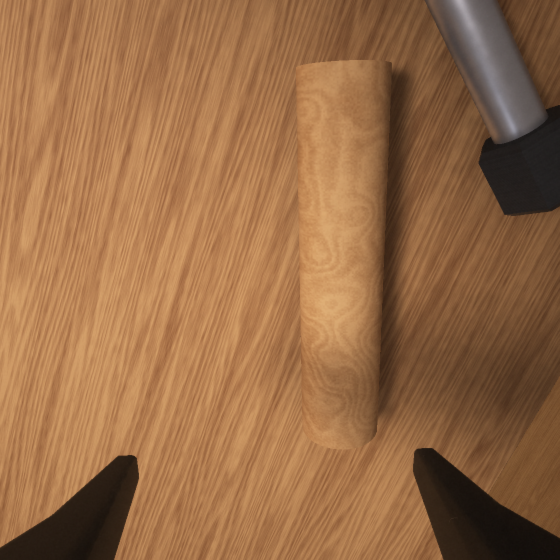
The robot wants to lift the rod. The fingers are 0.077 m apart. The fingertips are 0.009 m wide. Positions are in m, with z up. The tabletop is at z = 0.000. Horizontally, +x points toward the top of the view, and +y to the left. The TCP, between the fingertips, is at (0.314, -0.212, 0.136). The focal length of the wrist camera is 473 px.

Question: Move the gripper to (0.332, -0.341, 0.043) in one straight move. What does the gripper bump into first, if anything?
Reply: Nothing

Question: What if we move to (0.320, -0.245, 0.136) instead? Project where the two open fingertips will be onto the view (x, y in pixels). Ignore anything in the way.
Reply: (253, 447) and (530, 440)

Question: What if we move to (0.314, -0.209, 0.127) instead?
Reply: (133, 447) and (393, 441)

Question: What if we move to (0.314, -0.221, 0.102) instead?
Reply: (189, 399) and (410, 394)
